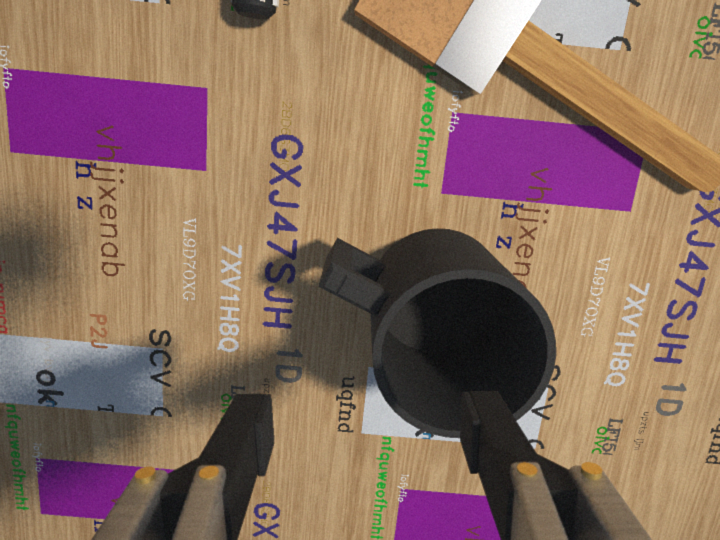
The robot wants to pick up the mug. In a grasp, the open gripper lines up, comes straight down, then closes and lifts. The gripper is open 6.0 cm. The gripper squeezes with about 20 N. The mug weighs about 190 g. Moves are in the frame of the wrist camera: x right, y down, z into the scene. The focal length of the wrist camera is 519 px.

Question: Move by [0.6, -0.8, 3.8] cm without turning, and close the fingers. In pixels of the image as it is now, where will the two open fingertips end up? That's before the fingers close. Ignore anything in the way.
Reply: [305, 369] and [458, 367]

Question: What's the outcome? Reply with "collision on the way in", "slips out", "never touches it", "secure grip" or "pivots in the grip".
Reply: never touches it
